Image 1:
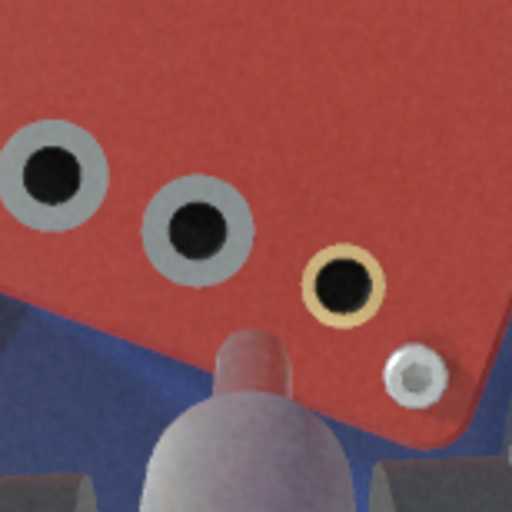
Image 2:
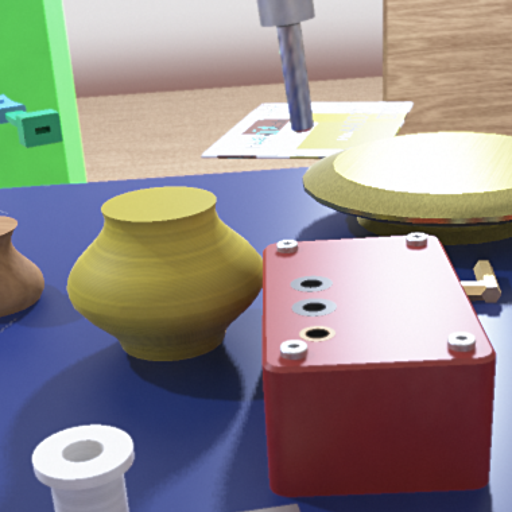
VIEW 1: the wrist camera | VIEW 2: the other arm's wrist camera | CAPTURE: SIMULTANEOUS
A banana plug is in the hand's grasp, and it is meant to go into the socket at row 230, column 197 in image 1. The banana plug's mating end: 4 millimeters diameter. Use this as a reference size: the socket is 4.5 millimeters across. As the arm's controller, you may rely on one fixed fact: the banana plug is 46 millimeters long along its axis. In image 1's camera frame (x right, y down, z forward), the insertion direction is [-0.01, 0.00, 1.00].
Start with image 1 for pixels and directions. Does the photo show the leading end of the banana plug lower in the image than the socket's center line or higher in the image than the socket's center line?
Lower

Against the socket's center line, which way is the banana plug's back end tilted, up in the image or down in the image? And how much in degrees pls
Down, 5°

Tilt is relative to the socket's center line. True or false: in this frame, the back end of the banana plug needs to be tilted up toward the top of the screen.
True
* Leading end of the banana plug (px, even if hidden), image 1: [253, 361]
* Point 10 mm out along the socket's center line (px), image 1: [196, 250]
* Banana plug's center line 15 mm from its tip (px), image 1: [249, 465]
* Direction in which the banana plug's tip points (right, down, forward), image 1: [0.03, -0.09, 1.00]
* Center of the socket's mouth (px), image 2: [314, 307]
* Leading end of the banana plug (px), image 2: [303, 130]
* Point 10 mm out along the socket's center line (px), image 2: [312, 257]
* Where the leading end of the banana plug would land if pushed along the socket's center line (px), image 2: [309, 316]
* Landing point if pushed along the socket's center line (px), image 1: [242, 261]
